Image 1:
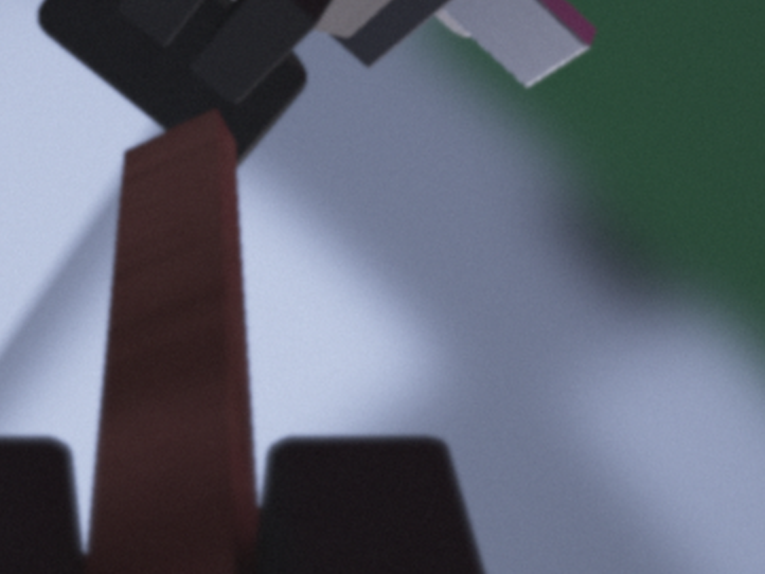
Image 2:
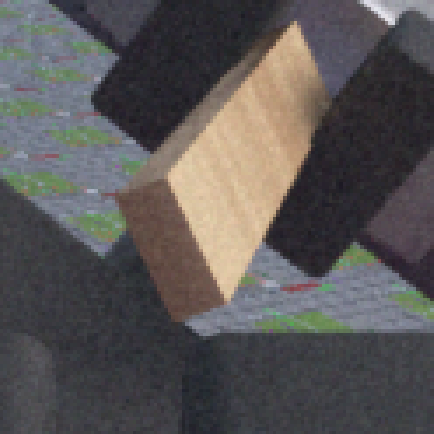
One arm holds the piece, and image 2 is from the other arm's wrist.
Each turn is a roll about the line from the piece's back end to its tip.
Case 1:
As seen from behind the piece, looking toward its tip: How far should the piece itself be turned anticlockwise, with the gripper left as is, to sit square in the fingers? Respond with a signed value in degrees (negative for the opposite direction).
-28
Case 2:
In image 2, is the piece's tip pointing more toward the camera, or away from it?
Toward
